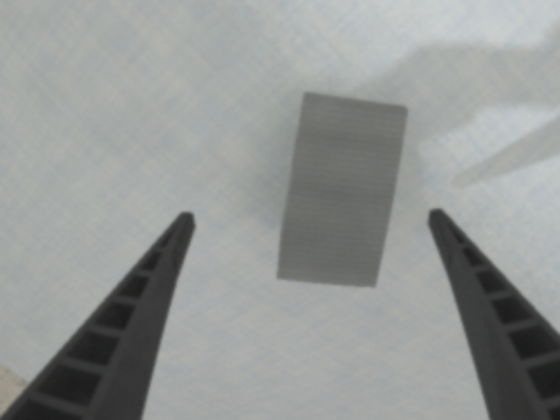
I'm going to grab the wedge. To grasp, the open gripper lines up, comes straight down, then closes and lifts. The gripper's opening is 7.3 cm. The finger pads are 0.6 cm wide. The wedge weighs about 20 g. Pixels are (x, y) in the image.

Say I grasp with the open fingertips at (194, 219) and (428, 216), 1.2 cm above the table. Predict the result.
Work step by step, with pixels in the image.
Way in: clear.
The fingers overlap it by 0.7 cm from their tips.
Width at the pads: 3.1 cm
Once gripped, the pads press on it about 10° from head-on.
Weight: about 20 g
Center of mass: (336, 207), 0.3 cm horizontally from the middle of where it's gripped
The pads can hold that.
Answer: It's held firmly, and lifts cleanly.
